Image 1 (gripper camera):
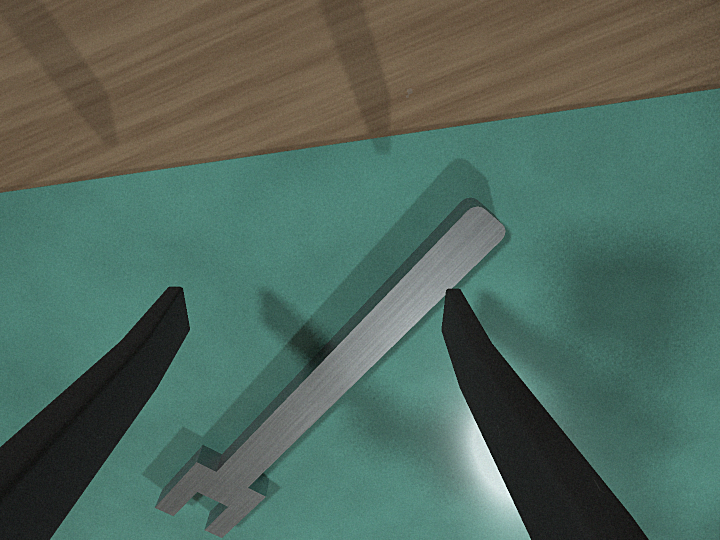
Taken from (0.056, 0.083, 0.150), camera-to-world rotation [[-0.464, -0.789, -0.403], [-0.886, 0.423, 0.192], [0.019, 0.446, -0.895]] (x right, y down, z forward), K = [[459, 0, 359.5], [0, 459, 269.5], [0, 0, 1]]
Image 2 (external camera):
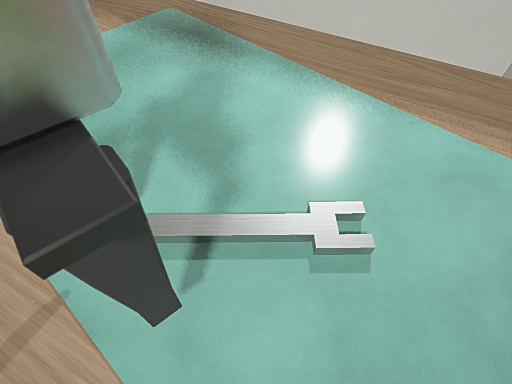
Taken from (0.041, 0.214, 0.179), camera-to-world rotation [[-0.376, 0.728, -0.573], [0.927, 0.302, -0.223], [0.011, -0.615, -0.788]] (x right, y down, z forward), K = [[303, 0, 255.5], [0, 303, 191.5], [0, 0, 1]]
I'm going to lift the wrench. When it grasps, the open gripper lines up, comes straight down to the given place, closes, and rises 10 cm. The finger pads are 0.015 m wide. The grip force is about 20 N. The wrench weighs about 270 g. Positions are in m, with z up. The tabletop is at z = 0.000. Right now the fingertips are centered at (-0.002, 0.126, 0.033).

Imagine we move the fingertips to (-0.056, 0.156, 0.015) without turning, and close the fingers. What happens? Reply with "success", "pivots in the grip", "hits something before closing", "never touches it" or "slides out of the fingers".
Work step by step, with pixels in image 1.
Open fingertips: (224, 420) and (417, 420)
Their height above the table: 0.015 m
Way in: clear.
Between the pads: nothing. They close 0.005 m short of it.
Answer: never touches it

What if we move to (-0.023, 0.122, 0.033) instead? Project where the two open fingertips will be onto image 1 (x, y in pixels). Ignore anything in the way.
(238, 356) and (480, 357)

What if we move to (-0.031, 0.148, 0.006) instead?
(208, 352) and (406, 353)

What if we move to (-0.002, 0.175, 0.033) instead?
(59, 373) and (301, 373)

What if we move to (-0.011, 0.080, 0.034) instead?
(337, 268) and (602, 271)
